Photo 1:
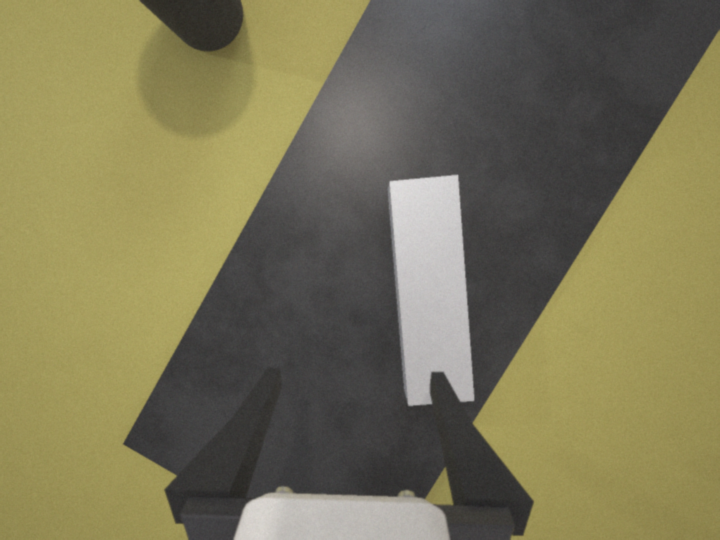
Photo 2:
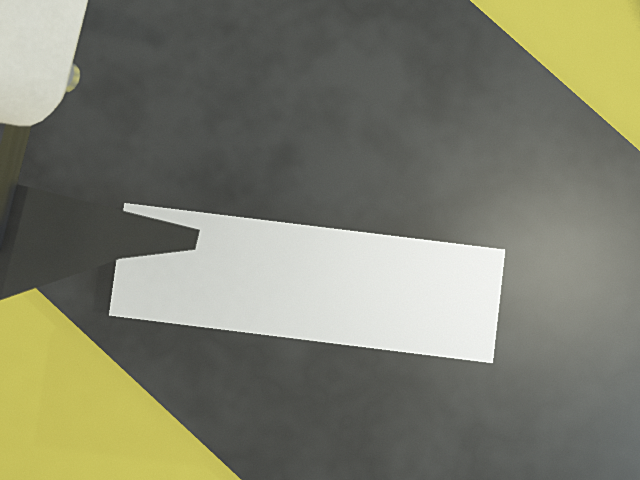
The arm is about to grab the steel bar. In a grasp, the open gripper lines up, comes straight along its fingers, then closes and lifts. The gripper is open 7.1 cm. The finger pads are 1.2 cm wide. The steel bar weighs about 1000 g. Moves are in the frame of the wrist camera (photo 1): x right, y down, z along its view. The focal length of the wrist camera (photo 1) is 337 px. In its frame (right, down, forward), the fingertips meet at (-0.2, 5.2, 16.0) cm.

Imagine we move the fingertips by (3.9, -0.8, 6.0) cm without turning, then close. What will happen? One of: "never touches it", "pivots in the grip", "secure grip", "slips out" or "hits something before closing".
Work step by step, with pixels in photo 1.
Open fingertips: (362, 335) and (471, 338)
Their height above the table: 1.0 cm
Way in: clear.
The fingers overlap it by 1.7 cm from their tips.
Width at the pads: 4.0 cm
Once gripped, the pads press on it head-on.
Weight: about 1000 g
Center of mass: (429, 290)
That's more twist than the pads can resist.
Answer: pivots in the grip
